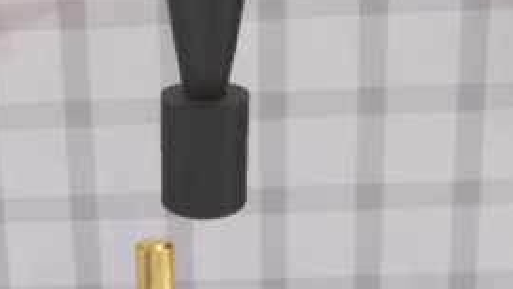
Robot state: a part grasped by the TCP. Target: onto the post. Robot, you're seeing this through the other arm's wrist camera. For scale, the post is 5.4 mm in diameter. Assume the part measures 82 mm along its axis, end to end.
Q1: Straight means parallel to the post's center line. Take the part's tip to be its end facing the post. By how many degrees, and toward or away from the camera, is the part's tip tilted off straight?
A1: 9 degrees, away from the camera.
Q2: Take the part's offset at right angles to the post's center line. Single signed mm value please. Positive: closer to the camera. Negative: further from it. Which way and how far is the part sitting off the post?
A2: -7
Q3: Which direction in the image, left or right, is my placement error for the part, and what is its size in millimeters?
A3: Right, 7 mm
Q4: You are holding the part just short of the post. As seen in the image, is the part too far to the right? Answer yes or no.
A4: Yes
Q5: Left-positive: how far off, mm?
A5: -7 mm
